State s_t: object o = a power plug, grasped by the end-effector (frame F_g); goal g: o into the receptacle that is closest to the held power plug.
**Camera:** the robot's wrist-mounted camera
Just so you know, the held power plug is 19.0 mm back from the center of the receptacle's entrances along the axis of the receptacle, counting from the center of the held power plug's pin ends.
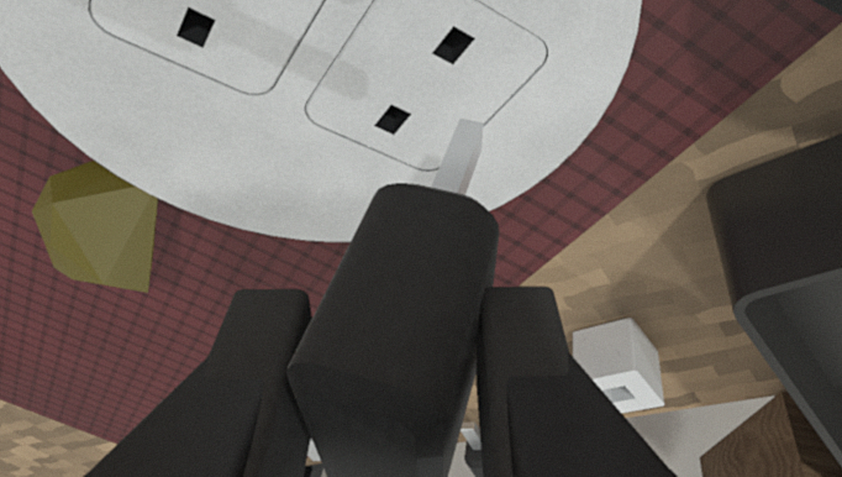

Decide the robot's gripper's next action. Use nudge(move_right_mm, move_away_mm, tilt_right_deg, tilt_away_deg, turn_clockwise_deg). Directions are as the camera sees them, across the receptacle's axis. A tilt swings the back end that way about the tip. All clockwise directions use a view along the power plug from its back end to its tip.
nudge(-8.6, -6.2, 17, 2, 34)
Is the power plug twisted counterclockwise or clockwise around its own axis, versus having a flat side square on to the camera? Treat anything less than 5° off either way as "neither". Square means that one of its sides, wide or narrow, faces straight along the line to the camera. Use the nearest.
counterclockwise
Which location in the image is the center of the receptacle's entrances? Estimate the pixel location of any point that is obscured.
(421, 85)
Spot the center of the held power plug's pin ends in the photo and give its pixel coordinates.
(469, 177)
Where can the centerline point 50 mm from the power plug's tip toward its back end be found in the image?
(370, 449)
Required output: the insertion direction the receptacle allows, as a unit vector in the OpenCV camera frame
[-0.01, -0.75, 0.66]
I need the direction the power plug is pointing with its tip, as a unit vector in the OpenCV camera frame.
[0.29, -0.70, 0.66]
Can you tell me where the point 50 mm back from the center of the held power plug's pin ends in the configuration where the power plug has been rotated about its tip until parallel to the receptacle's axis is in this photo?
(486, 470)
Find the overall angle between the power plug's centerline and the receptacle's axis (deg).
17°
